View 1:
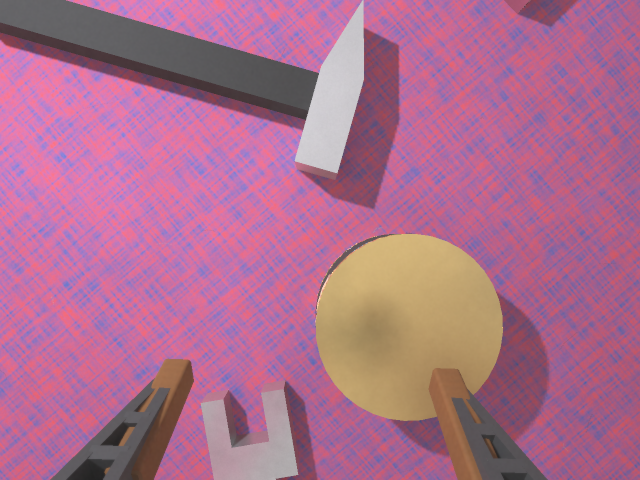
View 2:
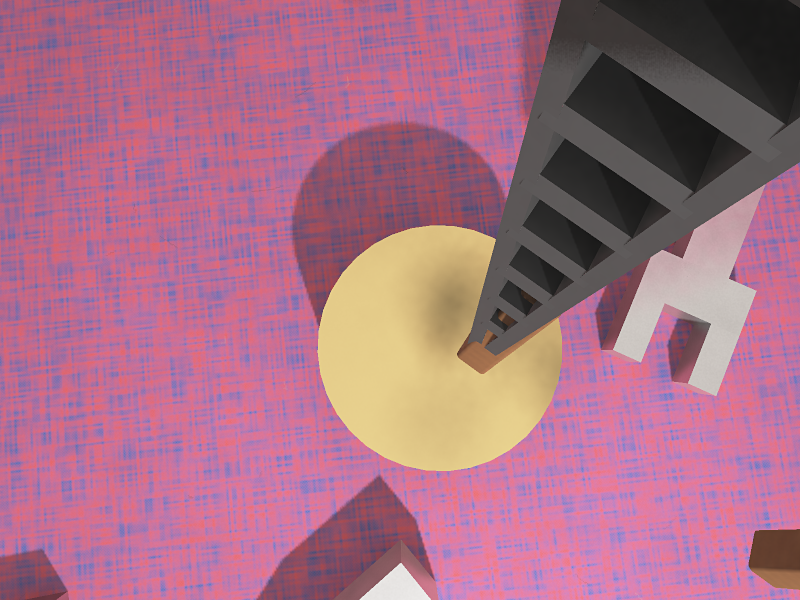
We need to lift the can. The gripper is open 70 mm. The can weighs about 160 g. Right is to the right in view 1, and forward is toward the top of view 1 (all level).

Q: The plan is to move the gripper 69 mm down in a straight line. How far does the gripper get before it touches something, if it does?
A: About 57 mm
